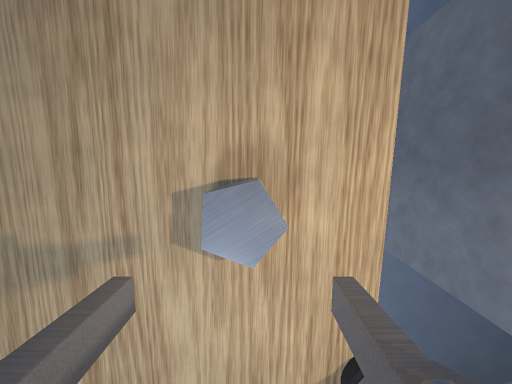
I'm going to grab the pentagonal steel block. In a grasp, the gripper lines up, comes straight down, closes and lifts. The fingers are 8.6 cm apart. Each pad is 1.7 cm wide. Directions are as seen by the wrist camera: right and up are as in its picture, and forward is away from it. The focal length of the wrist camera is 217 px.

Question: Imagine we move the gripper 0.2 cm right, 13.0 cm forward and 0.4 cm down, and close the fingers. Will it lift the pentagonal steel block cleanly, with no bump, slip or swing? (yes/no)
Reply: no

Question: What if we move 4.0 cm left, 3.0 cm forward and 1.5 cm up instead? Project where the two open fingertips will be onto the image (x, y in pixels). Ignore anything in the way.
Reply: [95, 243] and [244, 243]
